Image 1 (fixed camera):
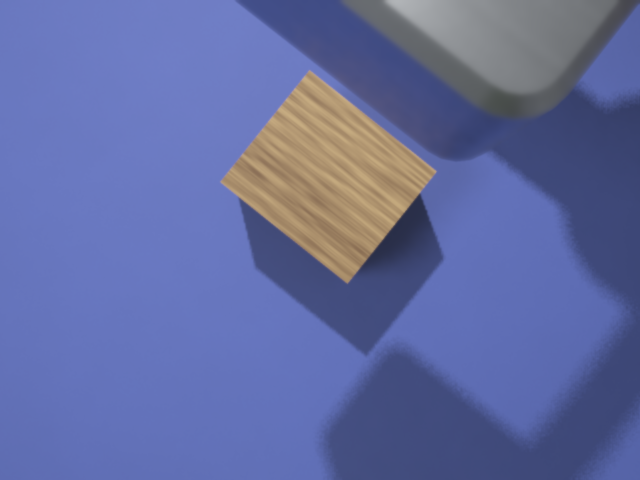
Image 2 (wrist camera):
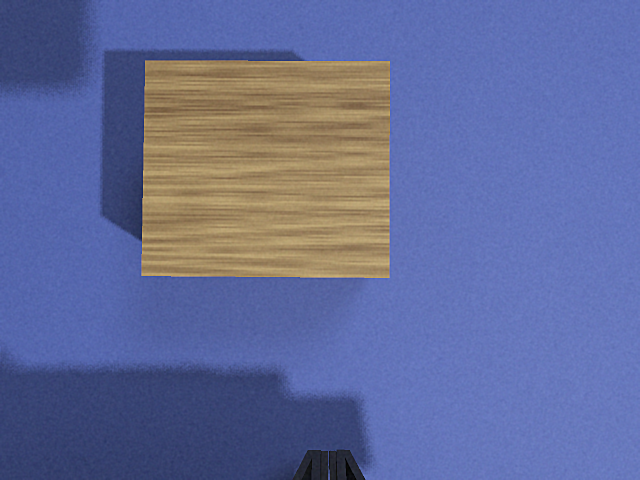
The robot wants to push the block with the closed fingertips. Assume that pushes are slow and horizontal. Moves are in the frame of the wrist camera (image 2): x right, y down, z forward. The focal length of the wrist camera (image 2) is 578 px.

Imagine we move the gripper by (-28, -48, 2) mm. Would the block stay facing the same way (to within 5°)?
No

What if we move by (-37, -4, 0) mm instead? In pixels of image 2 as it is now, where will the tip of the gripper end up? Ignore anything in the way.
(149, 438)

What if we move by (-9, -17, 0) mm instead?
(285, 377)

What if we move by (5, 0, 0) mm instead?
(352, 458)

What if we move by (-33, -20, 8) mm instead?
(179, 355)
